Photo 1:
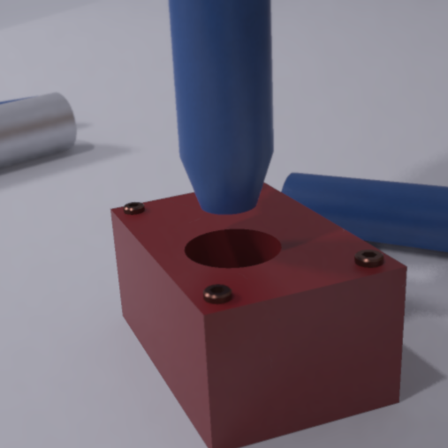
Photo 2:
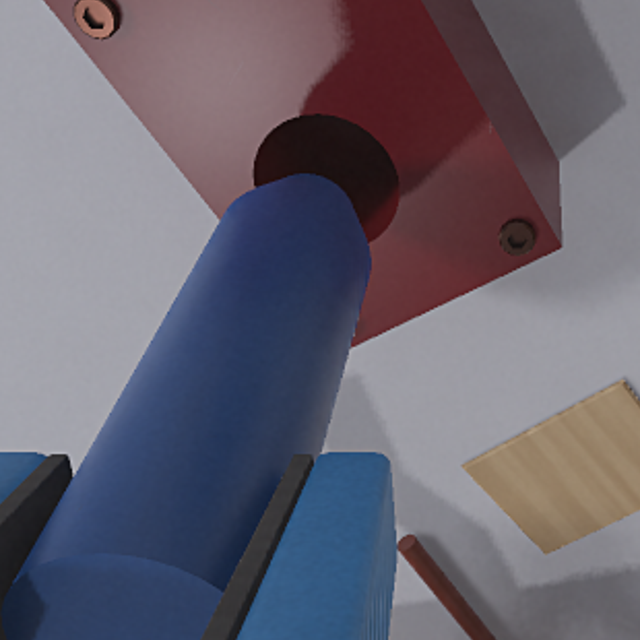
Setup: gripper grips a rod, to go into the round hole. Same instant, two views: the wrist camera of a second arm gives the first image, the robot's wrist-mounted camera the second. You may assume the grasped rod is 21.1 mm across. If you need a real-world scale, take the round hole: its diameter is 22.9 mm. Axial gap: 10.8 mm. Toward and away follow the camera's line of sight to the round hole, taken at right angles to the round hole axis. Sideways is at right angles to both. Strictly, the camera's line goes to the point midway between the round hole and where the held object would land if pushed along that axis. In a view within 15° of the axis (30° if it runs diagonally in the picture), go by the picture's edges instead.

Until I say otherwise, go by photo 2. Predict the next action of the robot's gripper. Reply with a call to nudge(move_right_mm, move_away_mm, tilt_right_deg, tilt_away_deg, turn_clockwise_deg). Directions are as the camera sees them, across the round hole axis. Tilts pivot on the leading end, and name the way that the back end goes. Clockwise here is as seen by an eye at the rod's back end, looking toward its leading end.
nudge(0.5, 0.0, 0, 0, 0)
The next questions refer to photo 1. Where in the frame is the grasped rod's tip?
[228, 204]
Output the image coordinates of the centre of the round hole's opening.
[232, 247]
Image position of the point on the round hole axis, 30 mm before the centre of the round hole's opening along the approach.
[226, 124]
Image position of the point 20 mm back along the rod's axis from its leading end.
[224, 120]
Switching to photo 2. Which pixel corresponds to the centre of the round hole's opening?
[326, 185]
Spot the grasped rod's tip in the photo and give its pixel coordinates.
[311, 214]
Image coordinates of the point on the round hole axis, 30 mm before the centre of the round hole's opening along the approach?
[288, 281]
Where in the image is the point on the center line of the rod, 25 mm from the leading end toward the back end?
[275, 301]
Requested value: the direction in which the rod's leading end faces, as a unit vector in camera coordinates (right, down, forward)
[0.00, -0.62, 0.78]
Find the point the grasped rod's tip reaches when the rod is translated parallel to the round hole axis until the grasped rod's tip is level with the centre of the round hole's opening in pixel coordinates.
[323, 184]
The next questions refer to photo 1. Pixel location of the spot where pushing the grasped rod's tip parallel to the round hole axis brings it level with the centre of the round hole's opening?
[230, 246]
